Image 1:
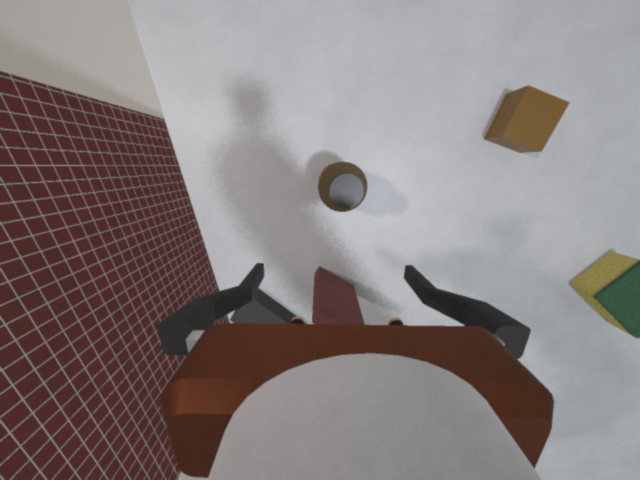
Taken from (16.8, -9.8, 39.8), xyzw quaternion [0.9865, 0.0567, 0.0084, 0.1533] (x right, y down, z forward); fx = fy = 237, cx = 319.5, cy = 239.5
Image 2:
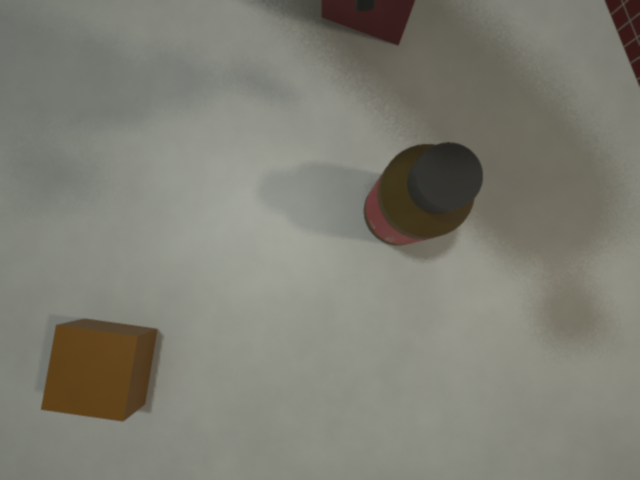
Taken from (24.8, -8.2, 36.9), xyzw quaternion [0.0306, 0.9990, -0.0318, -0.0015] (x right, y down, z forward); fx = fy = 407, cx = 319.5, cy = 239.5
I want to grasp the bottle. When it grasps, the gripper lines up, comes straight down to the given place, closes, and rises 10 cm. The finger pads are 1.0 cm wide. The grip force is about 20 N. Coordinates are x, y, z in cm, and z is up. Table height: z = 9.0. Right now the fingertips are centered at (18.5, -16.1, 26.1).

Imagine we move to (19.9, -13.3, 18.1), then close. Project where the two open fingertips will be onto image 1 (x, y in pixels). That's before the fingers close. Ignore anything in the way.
(300, 207) and (397, 209)

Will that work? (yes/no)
no

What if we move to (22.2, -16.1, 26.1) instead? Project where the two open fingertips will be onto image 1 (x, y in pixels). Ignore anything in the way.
(322, 276) and (461, 278)

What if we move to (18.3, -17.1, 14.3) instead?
(286, 233) and (365, 234)

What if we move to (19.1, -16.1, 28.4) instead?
(267, 290) and (431, 292)

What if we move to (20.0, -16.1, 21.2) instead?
(295, 246) and (402, 248)

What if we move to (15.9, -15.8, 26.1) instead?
(223, 261) and (365, 263)

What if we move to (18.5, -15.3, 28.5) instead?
(254, 276) and (423, 279)

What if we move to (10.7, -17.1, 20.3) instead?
(190, 242) and (292, 244)

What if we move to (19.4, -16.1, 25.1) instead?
(282, 265) and (413, 267)
